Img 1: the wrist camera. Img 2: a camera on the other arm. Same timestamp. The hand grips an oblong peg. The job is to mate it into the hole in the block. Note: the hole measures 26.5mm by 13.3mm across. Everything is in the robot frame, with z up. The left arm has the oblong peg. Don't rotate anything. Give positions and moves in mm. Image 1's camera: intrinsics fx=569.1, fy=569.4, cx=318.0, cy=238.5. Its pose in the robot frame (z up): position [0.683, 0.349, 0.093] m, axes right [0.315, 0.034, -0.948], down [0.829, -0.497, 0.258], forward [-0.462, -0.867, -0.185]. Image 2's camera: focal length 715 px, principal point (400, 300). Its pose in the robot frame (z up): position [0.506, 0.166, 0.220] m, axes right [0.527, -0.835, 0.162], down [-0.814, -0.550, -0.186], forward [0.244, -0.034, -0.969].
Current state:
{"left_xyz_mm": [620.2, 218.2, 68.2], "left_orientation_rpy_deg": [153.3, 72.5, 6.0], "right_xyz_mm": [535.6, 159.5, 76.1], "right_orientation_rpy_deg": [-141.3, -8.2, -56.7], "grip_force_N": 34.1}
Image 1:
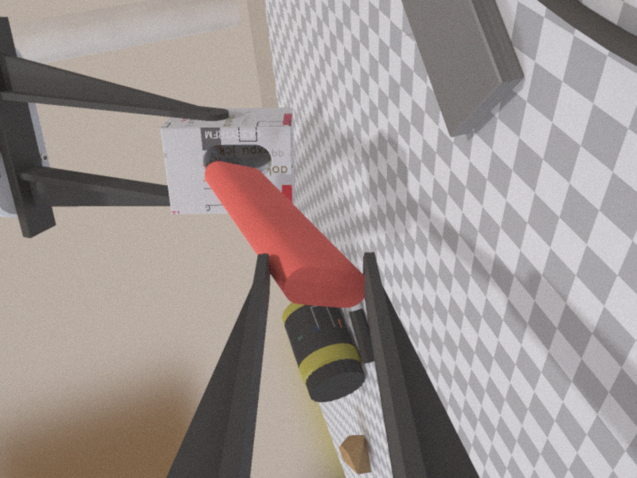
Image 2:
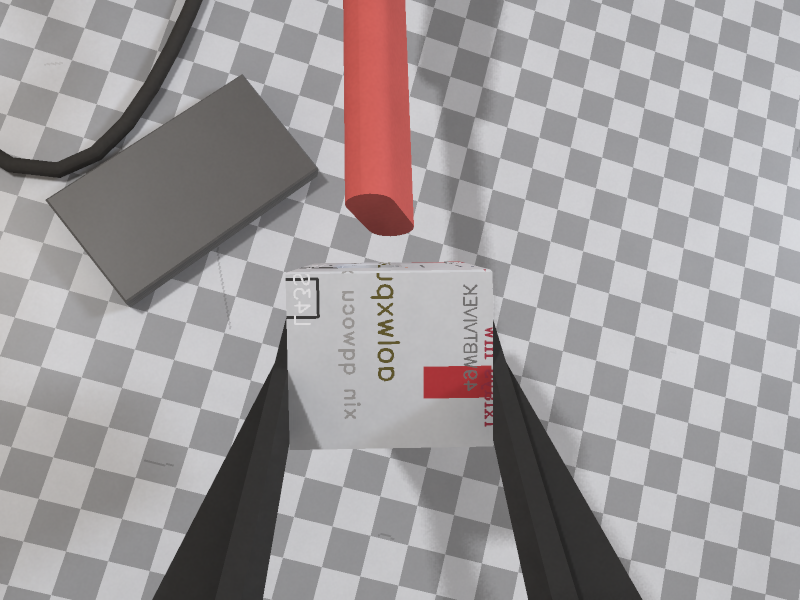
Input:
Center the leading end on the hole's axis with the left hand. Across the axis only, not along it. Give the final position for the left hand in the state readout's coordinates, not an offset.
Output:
[618.7, 220.6, 67.6]
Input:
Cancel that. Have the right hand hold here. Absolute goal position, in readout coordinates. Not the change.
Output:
[535.6, 159.5, 76.1]
